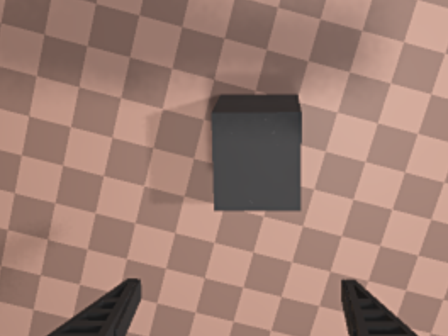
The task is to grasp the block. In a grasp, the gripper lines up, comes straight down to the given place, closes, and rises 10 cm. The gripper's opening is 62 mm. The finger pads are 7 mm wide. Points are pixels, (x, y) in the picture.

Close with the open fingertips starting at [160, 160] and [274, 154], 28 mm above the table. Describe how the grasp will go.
A finger hits the block on the way in.
